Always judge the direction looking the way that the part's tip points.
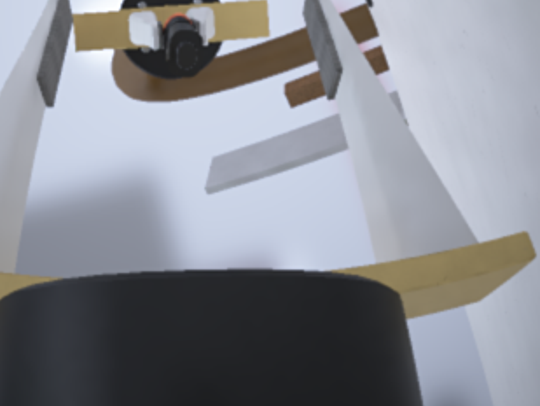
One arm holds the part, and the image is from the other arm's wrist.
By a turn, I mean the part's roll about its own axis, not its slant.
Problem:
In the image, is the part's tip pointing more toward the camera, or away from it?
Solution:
toward

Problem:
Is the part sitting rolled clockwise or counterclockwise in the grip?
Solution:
counterclockwise
